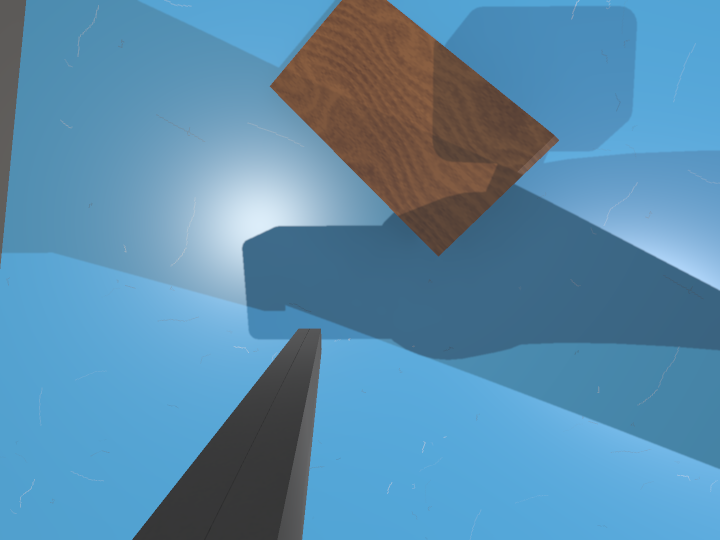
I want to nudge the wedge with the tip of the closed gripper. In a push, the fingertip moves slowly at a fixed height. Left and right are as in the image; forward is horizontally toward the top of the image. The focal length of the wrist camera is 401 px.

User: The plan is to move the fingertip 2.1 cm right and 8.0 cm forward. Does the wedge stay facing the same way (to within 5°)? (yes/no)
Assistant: no

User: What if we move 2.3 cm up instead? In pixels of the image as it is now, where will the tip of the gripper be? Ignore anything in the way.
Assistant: [301, 364]
